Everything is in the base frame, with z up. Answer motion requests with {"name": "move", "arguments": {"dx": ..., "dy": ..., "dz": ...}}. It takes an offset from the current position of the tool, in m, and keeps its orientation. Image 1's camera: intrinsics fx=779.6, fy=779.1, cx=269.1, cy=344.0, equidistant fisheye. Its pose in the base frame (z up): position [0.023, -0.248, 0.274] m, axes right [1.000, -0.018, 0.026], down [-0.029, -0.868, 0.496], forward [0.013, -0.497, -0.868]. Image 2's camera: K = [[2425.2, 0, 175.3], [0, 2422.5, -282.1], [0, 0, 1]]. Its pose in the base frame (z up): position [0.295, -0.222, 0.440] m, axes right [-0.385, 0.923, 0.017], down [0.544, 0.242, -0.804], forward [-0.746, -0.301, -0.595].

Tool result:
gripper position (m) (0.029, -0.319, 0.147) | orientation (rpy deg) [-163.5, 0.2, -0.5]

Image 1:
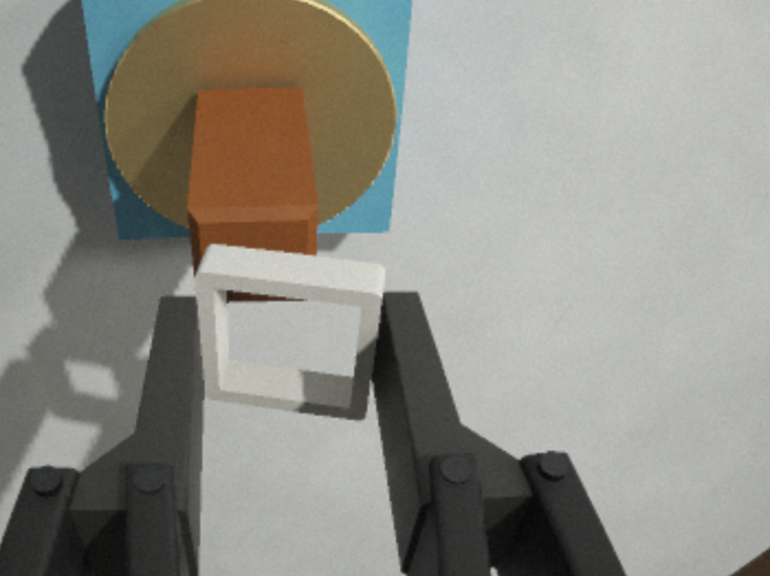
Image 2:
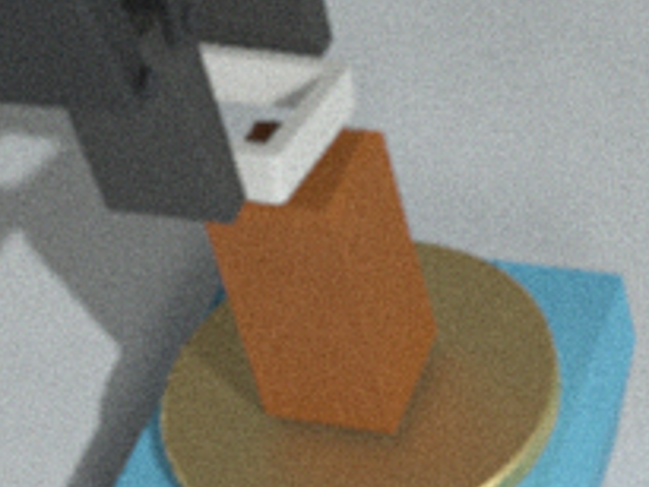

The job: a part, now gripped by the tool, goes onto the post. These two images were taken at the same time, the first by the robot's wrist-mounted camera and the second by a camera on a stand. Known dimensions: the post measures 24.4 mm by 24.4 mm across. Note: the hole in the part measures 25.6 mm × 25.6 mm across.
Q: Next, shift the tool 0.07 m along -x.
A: {"name": "move", "arguments": {"dx": -0.070, "dy": 0.000, "dz": 0.000}}
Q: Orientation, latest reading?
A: [-163.5, 0.2, -0.5]
